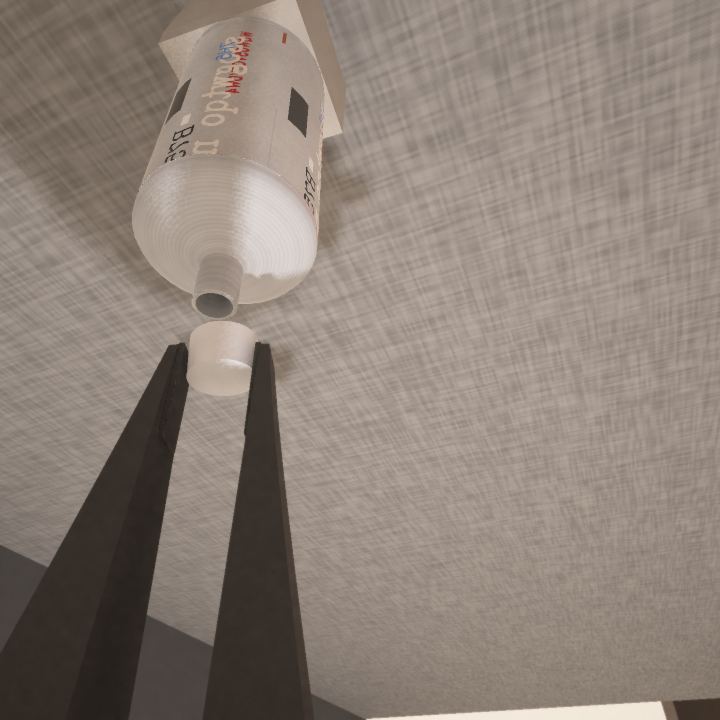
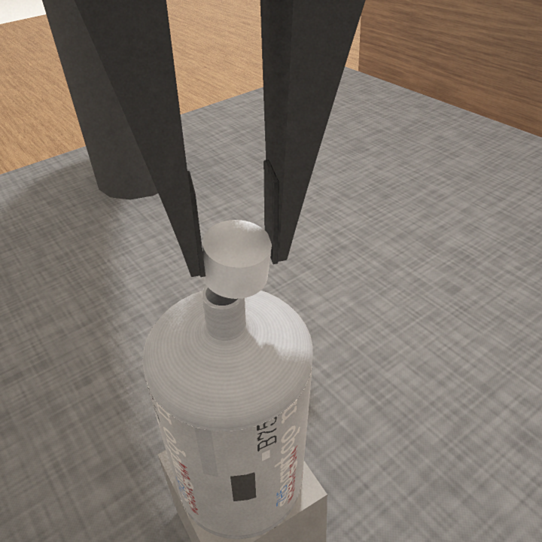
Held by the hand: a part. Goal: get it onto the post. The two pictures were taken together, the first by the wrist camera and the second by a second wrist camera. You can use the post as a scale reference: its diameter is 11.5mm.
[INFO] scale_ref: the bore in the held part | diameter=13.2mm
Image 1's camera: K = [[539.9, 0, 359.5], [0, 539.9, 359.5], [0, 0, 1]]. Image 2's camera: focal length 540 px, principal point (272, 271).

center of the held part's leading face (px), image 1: (224, 340)
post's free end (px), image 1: (214, 305)
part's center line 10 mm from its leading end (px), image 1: (222, 373)
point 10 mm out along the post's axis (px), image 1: (208, 335)
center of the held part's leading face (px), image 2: (235, 274)
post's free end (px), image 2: (223, 292)
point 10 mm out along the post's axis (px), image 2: (220, 266)
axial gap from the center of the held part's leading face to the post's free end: 9.1 mm
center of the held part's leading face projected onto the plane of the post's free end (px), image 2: (237, 298)
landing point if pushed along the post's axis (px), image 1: (229, 313)
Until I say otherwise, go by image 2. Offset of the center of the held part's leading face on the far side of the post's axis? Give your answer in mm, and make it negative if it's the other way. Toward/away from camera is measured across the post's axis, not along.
-2.6
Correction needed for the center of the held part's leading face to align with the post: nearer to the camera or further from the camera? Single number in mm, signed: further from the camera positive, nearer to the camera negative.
+2.6
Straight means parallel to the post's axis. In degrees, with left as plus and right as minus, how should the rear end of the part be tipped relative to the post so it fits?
+5°
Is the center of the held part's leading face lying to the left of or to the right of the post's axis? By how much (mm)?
3.6 mm right
